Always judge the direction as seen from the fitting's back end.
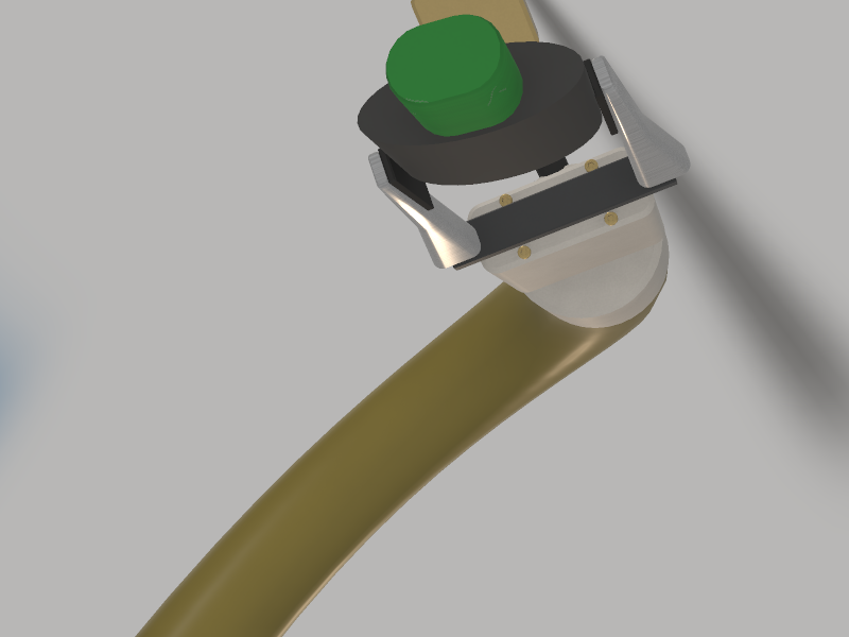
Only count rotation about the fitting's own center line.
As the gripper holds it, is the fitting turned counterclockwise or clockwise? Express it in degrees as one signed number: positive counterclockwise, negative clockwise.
8.4
